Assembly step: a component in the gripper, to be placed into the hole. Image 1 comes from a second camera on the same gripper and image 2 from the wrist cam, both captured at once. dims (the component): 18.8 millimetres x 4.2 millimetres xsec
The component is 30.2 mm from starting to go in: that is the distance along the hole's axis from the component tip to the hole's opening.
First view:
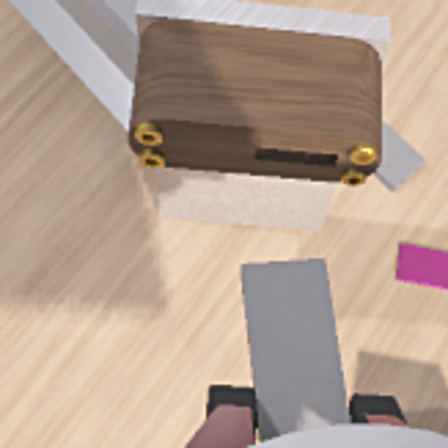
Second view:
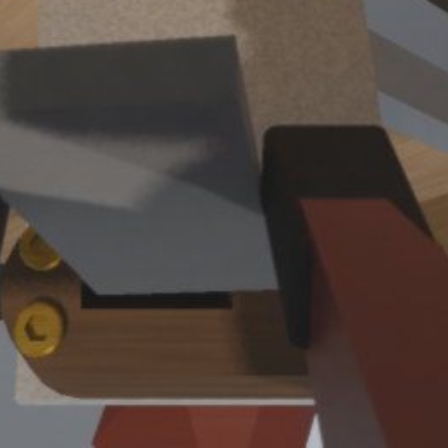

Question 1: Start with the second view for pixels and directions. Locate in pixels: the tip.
(187, 270)

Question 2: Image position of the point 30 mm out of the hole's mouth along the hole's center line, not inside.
(161, 231)

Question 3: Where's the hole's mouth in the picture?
(156, 287)

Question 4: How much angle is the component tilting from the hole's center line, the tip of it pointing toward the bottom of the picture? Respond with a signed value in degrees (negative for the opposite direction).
0

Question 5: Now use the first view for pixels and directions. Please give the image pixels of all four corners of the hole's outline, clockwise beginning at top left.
(255, 147), (339, 154), (334, 167), (254, 159)

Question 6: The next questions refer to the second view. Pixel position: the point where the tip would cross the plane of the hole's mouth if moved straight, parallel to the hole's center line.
(177, 320)

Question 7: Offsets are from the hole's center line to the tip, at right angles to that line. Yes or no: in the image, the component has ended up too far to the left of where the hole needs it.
No

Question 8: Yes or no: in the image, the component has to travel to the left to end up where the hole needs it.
Yes

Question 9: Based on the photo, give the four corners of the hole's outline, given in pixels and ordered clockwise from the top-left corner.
(82, 265), (230, 265), (232, 309), (80, 309)

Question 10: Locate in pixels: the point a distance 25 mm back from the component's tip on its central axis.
(152, 208)

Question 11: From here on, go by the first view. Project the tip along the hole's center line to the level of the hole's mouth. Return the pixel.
(287, 146)

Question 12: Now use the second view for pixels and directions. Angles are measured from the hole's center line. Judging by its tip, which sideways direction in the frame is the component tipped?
Right

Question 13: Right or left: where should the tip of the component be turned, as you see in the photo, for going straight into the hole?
left

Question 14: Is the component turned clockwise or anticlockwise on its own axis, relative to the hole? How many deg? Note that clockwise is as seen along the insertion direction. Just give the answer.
0°

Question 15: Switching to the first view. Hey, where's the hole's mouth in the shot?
(296, 157)

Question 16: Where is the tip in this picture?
(282, 264)

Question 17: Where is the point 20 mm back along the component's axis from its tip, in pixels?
(293, 350)

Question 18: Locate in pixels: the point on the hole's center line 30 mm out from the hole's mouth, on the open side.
(292, 271)

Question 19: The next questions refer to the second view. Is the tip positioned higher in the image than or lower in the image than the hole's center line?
Lower

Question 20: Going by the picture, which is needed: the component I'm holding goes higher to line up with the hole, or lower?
higher

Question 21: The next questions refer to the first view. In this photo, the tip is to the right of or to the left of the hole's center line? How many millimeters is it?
2.2 mm left

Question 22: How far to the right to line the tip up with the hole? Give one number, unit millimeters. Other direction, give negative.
+2.2
